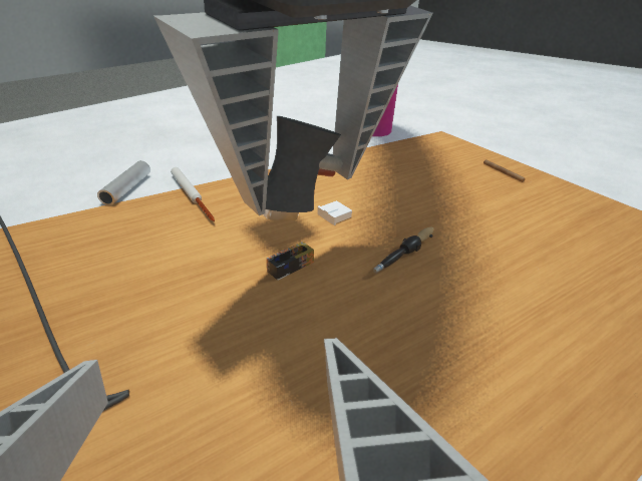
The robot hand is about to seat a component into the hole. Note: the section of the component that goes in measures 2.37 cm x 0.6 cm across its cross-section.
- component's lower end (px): (280, 217)
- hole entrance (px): (290, 254)
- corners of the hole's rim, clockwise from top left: (271, 258), (302, 244), (308, 249), (278, 264)
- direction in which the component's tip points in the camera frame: [-0.34, 0.88, 0.34]
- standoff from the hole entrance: 28.9 mm
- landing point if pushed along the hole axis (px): (281, 257)
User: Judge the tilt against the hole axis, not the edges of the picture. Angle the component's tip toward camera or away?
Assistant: away
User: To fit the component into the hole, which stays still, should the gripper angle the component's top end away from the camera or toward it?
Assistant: Angle the top end 12 degrees toward the camera.
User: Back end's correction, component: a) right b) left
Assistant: b
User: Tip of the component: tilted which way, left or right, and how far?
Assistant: 19° to the left
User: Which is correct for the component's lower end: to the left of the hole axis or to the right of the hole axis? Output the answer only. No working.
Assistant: left
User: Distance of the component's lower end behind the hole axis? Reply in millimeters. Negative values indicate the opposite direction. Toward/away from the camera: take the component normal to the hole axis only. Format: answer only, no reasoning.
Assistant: -3.2
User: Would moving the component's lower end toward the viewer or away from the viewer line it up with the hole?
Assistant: away
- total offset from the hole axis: 6.9 mm
